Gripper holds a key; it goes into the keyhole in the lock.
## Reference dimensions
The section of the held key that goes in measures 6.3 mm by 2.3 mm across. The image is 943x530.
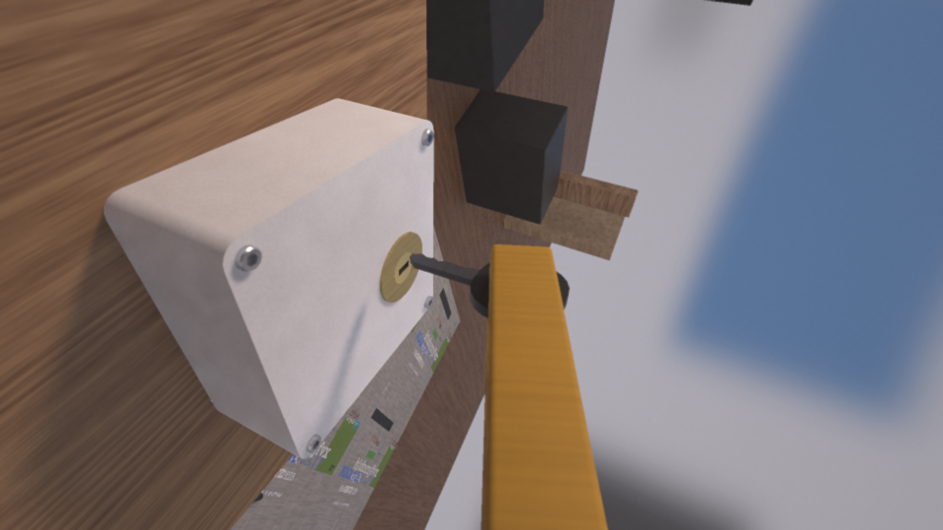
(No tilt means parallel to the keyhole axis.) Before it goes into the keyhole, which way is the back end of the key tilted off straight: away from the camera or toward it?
The back end is tilted 3° toward the camera.
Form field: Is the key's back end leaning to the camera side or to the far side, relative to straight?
The back end leans 3° to the camera side.
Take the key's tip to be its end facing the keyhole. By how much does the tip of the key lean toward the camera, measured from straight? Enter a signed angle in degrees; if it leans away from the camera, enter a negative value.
-3°
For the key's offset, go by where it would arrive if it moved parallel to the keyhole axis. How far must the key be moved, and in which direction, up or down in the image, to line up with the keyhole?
4.2 mm down
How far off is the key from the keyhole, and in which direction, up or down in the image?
4.2 mm up
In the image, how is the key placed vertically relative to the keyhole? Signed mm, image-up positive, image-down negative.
+4.2 mm
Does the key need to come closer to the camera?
No.
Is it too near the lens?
Yes
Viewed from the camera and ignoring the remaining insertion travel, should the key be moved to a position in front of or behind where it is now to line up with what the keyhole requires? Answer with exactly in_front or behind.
behind
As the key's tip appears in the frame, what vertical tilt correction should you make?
Tip tilted up
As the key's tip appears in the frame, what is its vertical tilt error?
Tip tilted down
